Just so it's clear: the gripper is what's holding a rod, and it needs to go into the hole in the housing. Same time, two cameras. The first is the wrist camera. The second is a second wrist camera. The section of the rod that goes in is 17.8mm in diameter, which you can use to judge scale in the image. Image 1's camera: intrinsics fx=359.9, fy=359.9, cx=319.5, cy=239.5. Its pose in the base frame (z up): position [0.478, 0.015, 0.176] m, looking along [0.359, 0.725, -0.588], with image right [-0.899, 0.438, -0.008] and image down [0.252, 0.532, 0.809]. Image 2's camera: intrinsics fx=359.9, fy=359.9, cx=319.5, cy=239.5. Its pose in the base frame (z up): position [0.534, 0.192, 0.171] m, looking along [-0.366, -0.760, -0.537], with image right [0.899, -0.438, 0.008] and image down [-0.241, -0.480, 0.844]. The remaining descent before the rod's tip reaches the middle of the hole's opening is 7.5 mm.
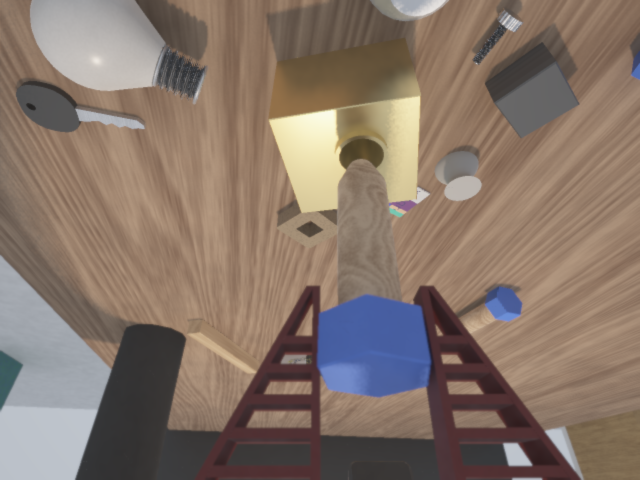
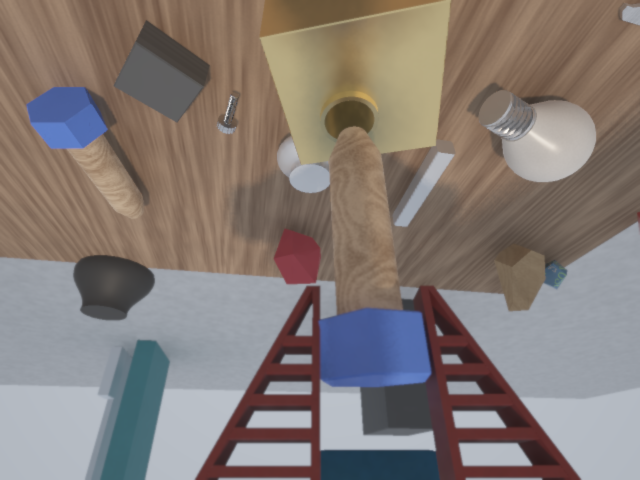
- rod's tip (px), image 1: [360, 169]
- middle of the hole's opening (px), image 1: [361, 157]
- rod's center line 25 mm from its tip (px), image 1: [363, 215]
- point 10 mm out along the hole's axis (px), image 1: [362, 174]
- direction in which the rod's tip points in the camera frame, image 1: [0.03, -0.75, 0.66]
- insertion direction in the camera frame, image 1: [0.01, -0.81, 0.59]
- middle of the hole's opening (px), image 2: [349, 122]
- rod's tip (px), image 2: [352, 137]
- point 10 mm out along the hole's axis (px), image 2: [350, 141]
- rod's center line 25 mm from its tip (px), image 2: [358, 196]
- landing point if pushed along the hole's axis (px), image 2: [351, 122]
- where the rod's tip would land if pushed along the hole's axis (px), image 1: [359, 156]
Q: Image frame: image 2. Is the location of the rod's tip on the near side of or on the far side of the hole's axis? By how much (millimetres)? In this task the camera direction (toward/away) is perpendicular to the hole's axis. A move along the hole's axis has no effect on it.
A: 0 mm
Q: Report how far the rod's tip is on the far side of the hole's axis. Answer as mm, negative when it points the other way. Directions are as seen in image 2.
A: 0
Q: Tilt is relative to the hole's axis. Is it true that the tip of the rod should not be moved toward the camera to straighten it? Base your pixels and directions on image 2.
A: Yes
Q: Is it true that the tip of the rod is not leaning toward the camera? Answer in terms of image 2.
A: No
